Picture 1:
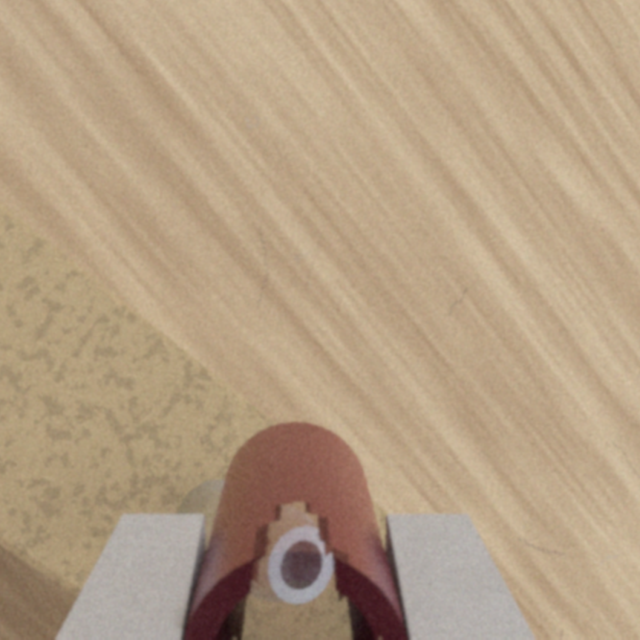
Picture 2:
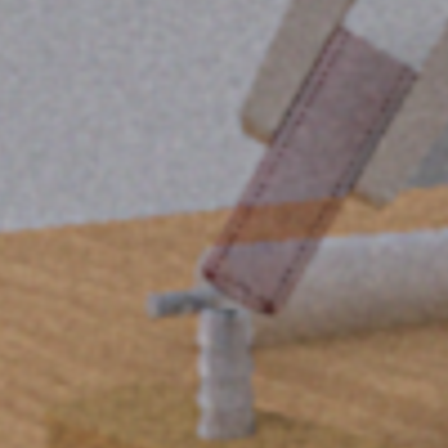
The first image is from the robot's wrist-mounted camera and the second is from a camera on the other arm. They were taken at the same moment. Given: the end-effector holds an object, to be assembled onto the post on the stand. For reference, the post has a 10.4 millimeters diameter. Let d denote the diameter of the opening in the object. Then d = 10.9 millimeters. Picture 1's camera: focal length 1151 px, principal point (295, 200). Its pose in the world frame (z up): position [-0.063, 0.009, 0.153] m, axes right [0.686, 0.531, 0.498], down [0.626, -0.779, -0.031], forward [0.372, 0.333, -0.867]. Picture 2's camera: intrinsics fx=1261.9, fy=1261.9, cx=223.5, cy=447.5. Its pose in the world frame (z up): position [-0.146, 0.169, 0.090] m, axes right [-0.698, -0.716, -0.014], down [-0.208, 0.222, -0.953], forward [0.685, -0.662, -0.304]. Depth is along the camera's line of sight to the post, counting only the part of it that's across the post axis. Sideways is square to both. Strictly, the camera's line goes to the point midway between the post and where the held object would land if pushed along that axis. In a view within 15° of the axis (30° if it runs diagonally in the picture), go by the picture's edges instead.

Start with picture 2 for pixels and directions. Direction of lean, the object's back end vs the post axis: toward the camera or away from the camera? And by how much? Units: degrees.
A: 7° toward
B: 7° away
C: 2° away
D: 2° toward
D
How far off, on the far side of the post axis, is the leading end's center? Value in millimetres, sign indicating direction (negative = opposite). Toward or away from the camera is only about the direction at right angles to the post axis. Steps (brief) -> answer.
Picture 2: leading end at (239, 293), post at (224, 312)
Picture 1: leading end at (295, 493), post at (301, 564)
Let g be the gap along the axis, d the offset away from picture 2's camera, and s the offset to the right in picture 2
s ≈ 2.4 mm
In picture 2 it looks 3.1 mm out along the axis: 0.98 g + 0.2 d = 3.1
In picture 1 it looks -6.1 mm across the axis (down is positive): 0.8 d + 0.6 s = -6.1
Solving: g = 5.1 mm, d = -9.4 mm
Answer: -9.4
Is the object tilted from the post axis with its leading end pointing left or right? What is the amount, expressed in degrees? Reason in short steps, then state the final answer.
Leading end at (239, 293)
30 mm back along its center line: (332, 129)
If it were straight, that would be at (237, 104)
The difference has a component of 94.9 px right
At about 6.36 px/mm, that's 94.9 / 6.36 = 14.9 mm
Its back end leans asin(14.9 / 30) = 30° that way, so its leading end points left
Answer: left, 30°
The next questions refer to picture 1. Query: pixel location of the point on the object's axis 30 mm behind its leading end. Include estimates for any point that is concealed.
(295, 592)
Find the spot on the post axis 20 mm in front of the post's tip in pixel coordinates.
(411, 618)
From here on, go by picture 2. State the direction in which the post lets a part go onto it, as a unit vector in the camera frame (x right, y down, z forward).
[0.01, 0.95, 0.30]
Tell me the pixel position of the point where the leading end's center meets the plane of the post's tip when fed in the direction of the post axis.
(239, 323)
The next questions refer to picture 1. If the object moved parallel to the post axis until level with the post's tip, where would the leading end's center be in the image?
(271, 483)
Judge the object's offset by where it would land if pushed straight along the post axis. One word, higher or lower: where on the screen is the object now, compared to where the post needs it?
higher
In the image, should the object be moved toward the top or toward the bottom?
Bottom
